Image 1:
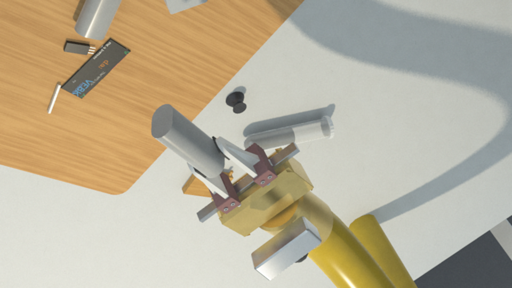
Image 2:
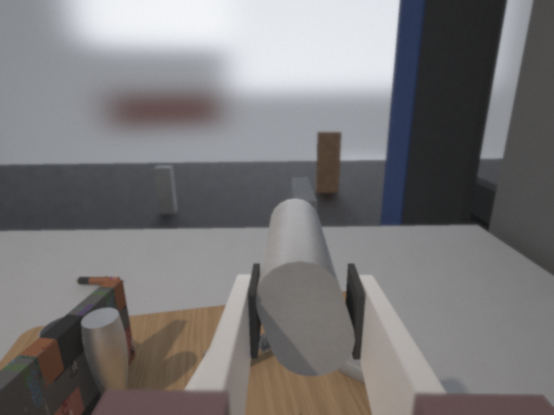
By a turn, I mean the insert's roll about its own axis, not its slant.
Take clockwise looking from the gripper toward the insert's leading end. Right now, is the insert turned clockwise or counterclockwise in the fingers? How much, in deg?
counterclockwise, 17.7°
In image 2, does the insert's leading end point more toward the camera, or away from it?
away
